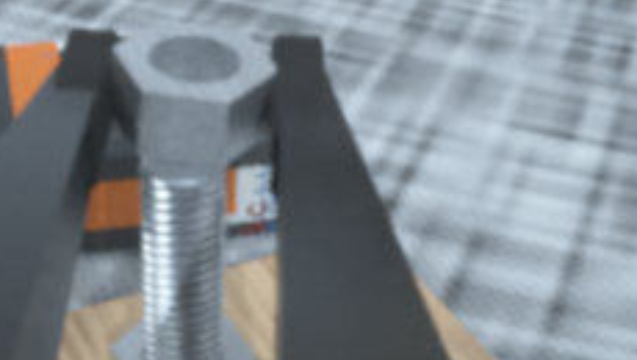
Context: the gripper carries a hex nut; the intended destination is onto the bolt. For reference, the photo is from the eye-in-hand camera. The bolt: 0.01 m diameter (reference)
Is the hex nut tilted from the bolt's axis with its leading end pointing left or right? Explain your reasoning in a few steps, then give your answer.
Leading end at (188, 123)
10 mm back along its center line: (196, 47)
If it were straight, that would be at (188, 46)
The difference has a component of 7.3 px right
At about 9.19 px/mm, that's 7.3 / 9.19 = 0.8 mm
Its rear end leans asin(0.8 / 10) = 5° that way, so its leading end points left
Answer: Left
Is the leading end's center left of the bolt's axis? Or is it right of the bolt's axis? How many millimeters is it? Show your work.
Leading end at (188, 123), bolt at (183, 157)
Gap along the axis ≈ 3.9 mm
Pushed straight on, it lands at (188, 151)
Its miss has a component of 5.3 px right
Scale that way ≈ 8.81 px/mm
Offset = 5.3 / 8.81 = 0.6 mm
Answer: 0.6 mm right
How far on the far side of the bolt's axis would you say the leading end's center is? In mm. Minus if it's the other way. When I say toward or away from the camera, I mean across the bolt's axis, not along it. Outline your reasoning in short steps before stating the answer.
Leading end at (188, 123), bolt at (183, 157)
Gap along the axis ≈ 3.9 mm
Pushed straight on, it lands at (188, 151)
Its miss has a component of 6.3 px farther from the camera
Scale that way ≈ 4.94 px/mm
Offset = 6.3 / 4.94 = 1.3 mm
Answer: 1.3
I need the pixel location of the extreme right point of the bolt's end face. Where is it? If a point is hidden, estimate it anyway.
(225, 157)
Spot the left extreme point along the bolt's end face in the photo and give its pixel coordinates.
(141, 157)
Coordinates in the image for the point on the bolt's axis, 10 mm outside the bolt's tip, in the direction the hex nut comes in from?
(183, 82)
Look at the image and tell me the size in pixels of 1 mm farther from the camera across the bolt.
5.0
